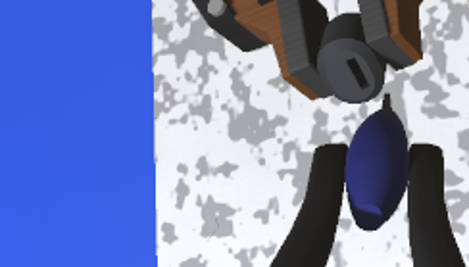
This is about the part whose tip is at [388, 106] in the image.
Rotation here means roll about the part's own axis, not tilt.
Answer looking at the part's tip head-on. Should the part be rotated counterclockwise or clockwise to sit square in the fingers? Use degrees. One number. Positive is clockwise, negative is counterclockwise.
-4
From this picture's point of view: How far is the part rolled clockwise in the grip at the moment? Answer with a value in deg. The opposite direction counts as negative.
-4
